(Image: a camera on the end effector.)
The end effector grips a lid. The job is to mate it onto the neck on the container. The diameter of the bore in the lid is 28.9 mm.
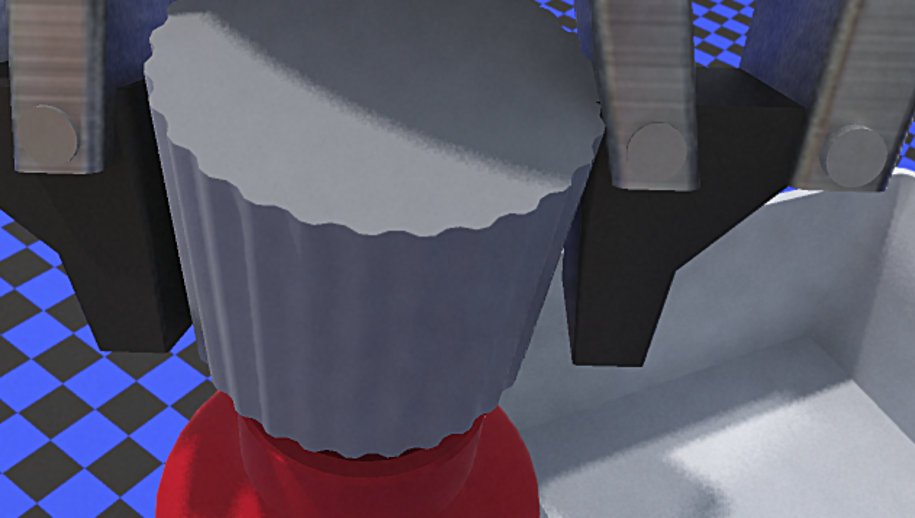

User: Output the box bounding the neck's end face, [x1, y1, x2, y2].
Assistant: [241, 291, 484, 476]

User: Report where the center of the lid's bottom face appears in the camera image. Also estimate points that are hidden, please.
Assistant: x=367, y=309

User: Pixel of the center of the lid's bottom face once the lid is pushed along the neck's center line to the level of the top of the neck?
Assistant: x=362, y=367

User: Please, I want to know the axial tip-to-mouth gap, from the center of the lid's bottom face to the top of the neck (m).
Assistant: 0.0093 m

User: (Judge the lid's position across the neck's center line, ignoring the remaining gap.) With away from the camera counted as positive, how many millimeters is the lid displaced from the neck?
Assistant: 1.0 mm

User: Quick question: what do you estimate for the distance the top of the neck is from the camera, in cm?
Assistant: 9.4 cm

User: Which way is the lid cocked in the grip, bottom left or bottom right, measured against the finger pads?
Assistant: Left

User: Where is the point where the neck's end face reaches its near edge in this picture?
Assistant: x=358, y=477

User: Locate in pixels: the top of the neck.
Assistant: x=366, y=374

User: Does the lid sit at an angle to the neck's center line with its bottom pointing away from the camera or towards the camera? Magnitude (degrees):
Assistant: Away, 7°

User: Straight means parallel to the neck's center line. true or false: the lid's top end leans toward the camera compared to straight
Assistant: true

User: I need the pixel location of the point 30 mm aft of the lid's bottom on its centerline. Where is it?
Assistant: x=386, y=74

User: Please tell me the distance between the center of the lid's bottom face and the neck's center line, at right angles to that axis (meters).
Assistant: 0.0011 m
